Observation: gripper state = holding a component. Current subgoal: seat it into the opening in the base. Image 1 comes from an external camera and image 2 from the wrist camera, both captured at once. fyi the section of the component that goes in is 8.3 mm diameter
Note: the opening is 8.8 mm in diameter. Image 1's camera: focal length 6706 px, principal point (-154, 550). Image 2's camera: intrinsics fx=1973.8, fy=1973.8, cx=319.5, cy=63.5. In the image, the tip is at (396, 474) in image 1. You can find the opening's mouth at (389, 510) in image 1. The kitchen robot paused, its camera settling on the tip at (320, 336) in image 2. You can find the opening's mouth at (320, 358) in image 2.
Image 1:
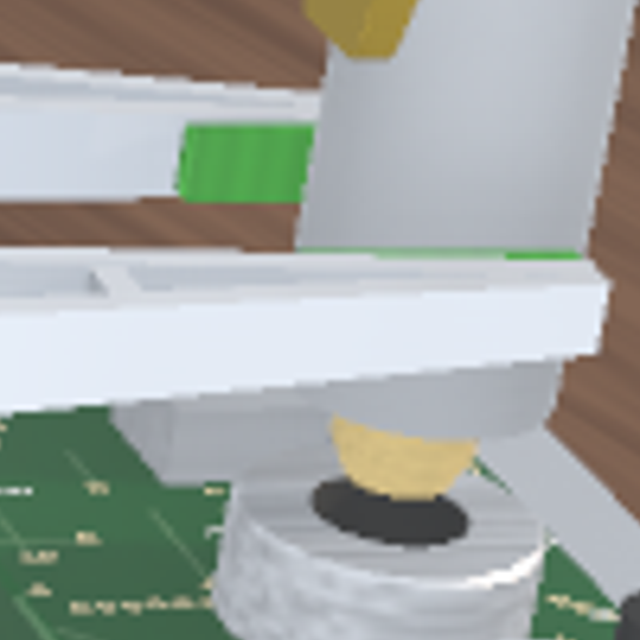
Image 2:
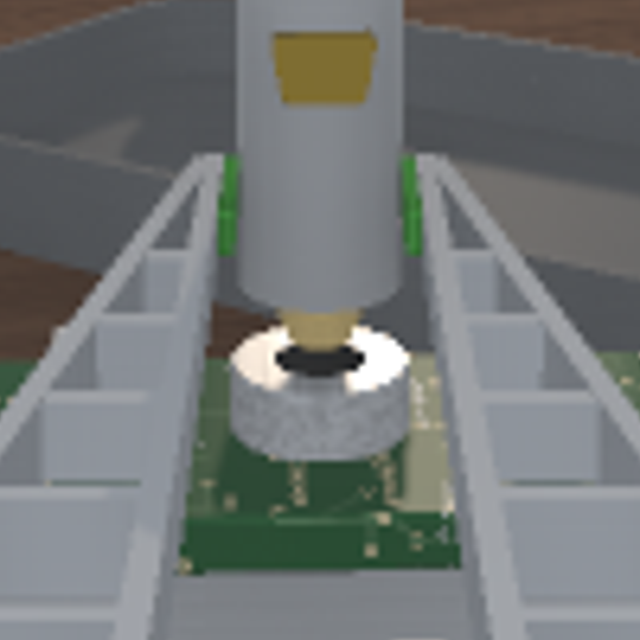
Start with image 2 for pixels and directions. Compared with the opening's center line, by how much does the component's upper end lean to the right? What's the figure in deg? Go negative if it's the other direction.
0
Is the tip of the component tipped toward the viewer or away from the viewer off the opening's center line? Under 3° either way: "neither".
neither
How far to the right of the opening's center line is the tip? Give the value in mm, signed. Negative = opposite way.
0.0
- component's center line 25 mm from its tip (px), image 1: (474, 65)
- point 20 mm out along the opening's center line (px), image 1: (451, 187)
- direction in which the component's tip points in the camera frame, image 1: [-0.13, 0.89, 0.43]
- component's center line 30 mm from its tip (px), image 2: (320, 45)
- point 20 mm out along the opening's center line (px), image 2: (320, 167)
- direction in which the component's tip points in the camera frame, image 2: [0.00, 0.96, 0.27]
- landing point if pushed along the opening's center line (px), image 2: (320, 358)
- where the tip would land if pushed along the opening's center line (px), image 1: (389, 510)
